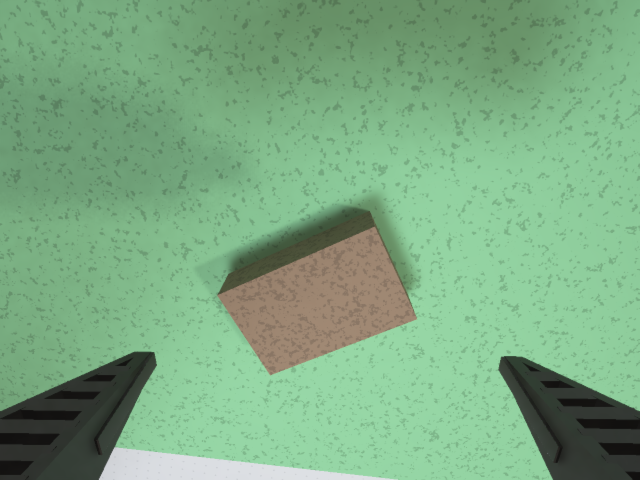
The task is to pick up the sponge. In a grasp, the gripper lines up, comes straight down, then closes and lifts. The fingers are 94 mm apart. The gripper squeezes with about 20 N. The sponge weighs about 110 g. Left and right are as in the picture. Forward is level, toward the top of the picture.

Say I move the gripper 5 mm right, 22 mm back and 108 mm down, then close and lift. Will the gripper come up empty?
Yes.

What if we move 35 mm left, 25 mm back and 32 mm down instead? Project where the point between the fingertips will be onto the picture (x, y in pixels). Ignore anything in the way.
[234, 355]

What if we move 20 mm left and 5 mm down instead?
[255, 349]

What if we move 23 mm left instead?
[242, 359]

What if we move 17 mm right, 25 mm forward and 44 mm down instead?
[374, 220]
